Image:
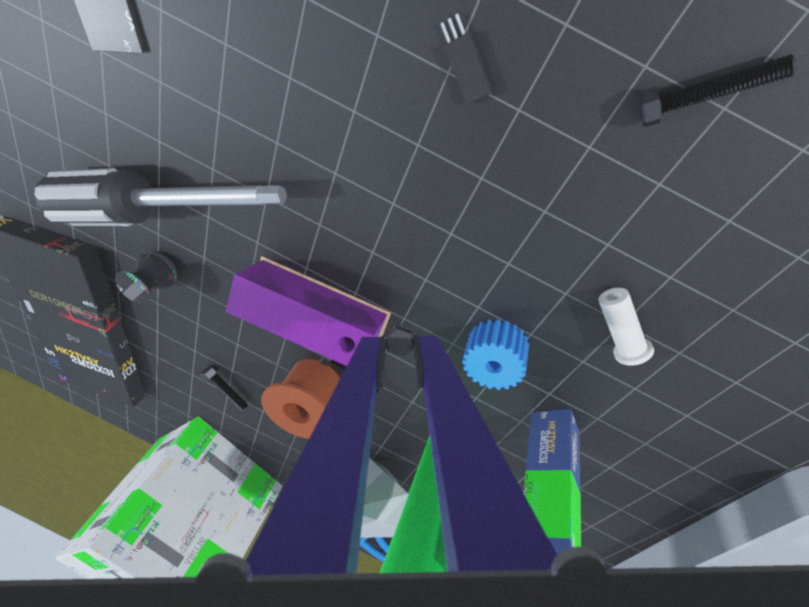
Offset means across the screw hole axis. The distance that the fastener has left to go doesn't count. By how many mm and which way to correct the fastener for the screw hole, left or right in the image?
24.6 mm left
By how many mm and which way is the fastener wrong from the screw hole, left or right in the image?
24.6 mm right
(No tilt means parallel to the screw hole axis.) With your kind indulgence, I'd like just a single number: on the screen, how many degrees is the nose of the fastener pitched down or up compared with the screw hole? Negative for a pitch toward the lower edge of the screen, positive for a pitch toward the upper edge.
-16.7°
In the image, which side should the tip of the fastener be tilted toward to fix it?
Right
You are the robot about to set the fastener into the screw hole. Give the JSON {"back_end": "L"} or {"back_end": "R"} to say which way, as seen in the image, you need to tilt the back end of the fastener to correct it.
{"back_end": "L"}
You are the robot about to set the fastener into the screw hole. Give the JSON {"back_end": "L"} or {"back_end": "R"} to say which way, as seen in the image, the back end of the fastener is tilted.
{"back_end": "R"}
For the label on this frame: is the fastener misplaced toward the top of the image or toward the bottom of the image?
Top
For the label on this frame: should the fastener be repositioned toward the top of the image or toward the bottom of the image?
Bottom
